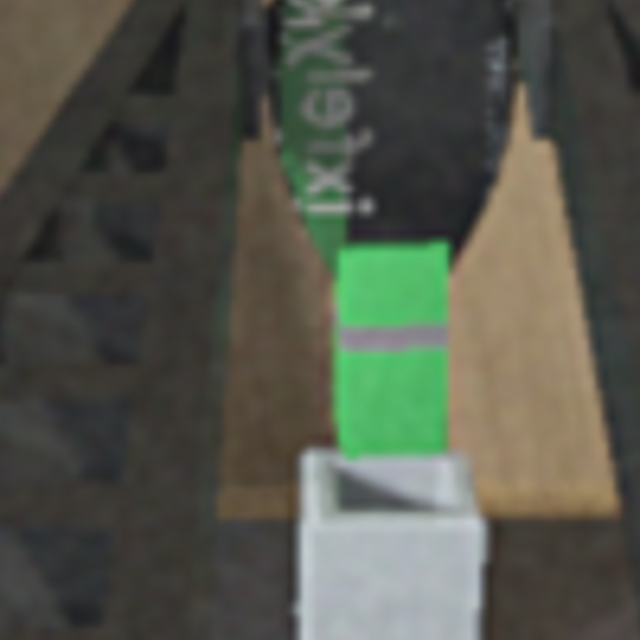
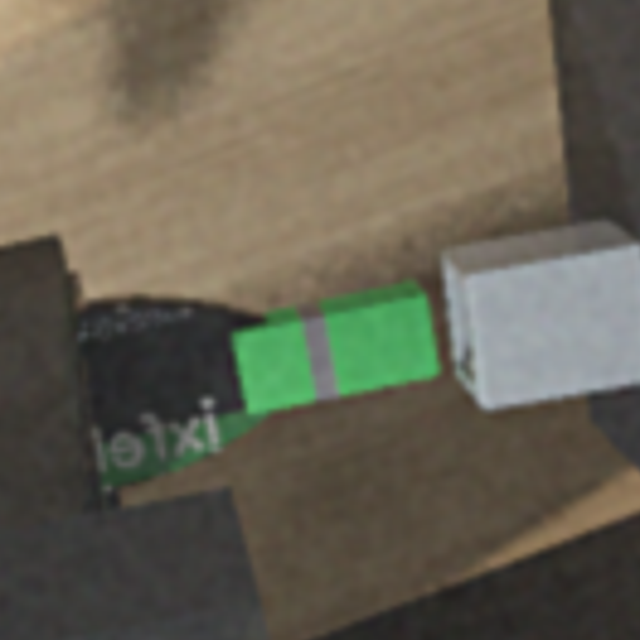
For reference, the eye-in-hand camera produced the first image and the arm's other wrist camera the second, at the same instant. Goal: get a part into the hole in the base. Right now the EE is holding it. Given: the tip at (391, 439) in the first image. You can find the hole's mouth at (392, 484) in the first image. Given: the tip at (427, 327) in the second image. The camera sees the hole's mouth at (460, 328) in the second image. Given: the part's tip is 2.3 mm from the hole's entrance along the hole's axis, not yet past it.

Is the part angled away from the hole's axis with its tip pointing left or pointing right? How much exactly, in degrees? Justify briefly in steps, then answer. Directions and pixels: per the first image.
Tip at (391, 439)
30 mm back along its center line: (392, 26)
If it were straight, that would be at (413, 32)
The difference has a component of 21.9 px left
At about 16.02 px/mm, that's 21.9 / 16.02 = 1.4 mm
Its tail end leans asin(1.4 / 30) = 3° that way, so its tip points right
So: right, 3 deg
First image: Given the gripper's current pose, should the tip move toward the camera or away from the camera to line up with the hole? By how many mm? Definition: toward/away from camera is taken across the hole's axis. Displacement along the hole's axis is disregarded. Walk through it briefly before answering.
The first image: tip at (391, 439), hole at (392, 484)
The second image: tip at (427, 327), hole at (460, 328)
Let g be the gap along the axis, d the offset away from the first image's camera, and s the offset to the right in the first image
s ≈ -0.3 mm
In the first image it looks 2.9 mm out along the axis: 0.83 g + 0.56 d = 2.9
In the second image it looks 2.6 mm out along the axis: 0.98 g + 0.17 d - 0.08 s = 2.6
Solving: g = 2.3 mm, d = 1.7 mm
So: toward, 1.7 mm
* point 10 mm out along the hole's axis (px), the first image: (400, 355)
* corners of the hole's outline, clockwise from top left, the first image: (333, 462), (444, 461), (454, 507), (339, 508)
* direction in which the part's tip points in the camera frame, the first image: [0.01, 0.93, 0.37]
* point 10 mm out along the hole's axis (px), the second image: (336, 350)
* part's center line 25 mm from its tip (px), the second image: (124, 390)
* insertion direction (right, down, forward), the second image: [0.98, -0.18, -0.05]
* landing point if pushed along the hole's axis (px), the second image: (455, 322)
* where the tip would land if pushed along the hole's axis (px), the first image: (389, 468)
